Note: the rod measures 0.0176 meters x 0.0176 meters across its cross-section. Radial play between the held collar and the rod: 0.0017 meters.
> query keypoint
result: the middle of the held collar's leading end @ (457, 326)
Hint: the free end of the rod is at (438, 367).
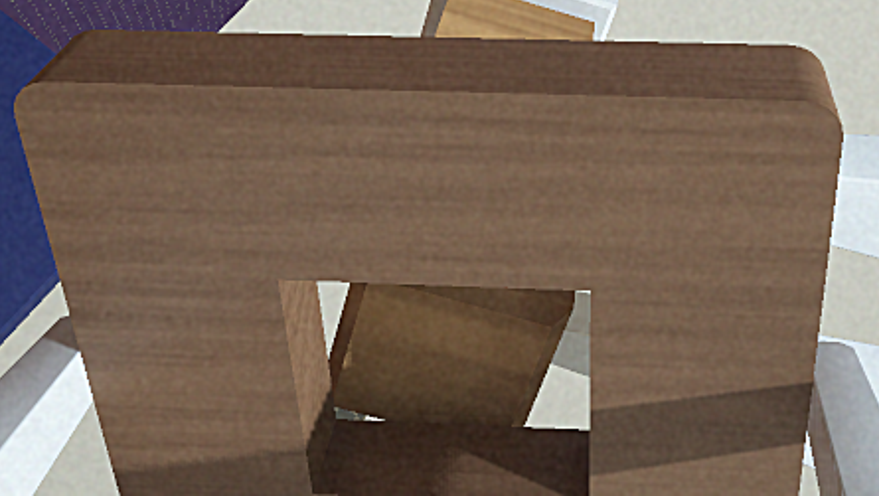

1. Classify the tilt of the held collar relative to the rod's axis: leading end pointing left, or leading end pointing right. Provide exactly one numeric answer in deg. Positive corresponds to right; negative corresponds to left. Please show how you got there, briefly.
Leading end at (457, 326)
10 mm back along its center line: (434, 436)
If it were straight, that would be at (434, 436)
The difference has a component of 0.0 px left
At about 14.6 px/mm, that's 0.0 / 14.6 = 0.0 mm
Its rear end leans asin(0.0 / 10) = 0° that way
Final answer: 0
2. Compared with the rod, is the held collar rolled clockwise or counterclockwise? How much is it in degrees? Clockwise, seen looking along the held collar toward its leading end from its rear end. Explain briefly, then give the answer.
Across its leading end, its midline runs from (130, 314) to (795, 339)
Matched to the rod, that would run from (127, 235) to (771, 413)
So it's rolled about 18° counterclockwise
Final answer: Counterclockwise, 18°
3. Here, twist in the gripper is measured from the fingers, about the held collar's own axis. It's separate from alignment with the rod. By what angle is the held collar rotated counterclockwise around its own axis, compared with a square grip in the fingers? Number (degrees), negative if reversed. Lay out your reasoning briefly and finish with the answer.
Across its leading end, its midline runs from (130, 314) to (795, 339)
Square in the fingers, that would run from (130, 314) to (795, 339)
So it's rolled about 0°
Final answer: 0
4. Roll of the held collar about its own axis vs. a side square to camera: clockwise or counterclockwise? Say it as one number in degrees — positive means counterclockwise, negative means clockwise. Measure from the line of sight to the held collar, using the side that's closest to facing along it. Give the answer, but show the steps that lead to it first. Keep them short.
Across its leading end, its midline runs from (130, 314) to (795, 339)
Square to the camera, that would run from (125, 262) to (782, 390)
So it's rolled about 12° counterclockwise
Final answer: 12
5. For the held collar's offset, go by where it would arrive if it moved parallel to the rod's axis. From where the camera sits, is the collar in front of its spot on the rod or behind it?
in front
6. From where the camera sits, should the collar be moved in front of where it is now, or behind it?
behind
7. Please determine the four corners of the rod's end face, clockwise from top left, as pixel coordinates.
(369, 276), (552, 327), (501, 451), (330, 405)
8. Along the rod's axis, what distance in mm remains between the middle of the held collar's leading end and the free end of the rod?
1.8 mm
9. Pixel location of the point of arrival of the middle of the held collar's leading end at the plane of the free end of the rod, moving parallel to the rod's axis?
(460, 309)
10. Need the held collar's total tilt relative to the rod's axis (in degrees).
0°
